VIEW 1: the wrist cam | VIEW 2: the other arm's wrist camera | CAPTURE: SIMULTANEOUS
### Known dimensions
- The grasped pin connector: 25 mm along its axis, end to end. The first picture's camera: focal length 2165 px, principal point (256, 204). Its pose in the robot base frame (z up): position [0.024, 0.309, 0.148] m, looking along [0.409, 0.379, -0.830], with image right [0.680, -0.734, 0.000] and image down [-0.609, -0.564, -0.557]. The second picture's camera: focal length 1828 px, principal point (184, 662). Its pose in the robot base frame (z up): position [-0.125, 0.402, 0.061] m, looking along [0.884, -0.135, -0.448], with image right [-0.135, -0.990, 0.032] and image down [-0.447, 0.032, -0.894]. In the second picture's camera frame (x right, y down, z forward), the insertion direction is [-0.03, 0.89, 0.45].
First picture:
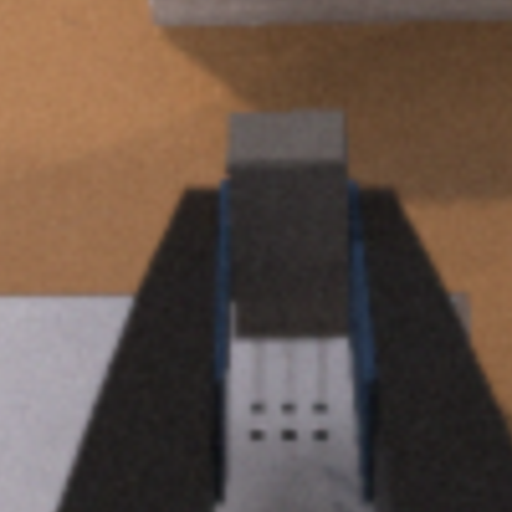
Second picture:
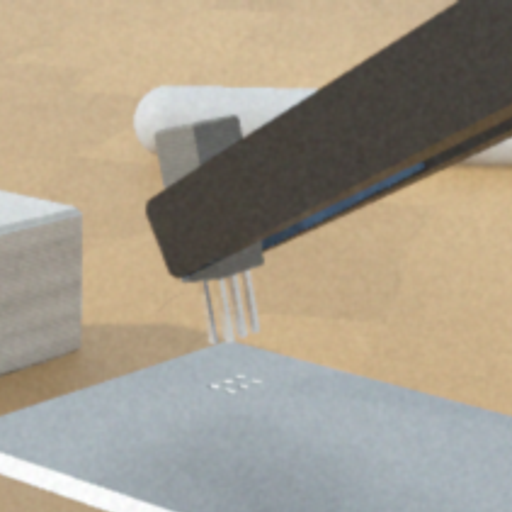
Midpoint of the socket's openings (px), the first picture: (289, 419)
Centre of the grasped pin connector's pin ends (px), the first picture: (290, 384)
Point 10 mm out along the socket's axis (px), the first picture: (290, 358)
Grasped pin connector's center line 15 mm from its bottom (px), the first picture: (288, 243)
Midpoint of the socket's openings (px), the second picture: (232, 384)
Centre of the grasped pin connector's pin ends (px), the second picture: (235, 337)
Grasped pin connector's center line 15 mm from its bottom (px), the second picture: (212, 212)
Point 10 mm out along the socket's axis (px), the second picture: (236, 303)
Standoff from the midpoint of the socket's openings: 5.8 mm
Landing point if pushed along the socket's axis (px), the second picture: (233, 384)
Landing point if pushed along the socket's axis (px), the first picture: (289, 419)
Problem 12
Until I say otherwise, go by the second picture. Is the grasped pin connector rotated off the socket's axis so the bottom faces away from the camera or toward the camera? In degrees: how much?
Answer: 9° toward
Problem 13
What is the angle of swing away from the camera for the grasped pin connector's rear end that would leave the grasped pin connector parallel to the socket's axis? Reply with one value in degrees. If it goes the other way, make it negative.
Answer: -9
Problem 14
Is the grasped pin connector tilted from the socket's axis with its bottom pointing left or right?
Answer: Right
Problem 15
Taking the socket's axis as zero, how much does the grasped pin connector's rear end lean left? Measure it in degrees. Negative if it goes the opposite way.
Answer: 13
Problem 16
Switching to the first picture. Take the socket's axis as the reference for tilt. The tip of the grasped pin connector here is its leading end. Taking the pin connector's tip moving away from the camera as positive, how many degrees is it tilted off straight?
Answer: -15°
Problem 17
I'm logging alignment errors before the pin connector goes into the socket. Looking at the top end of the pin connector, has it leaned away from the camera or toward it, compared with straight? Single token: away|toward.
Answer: away
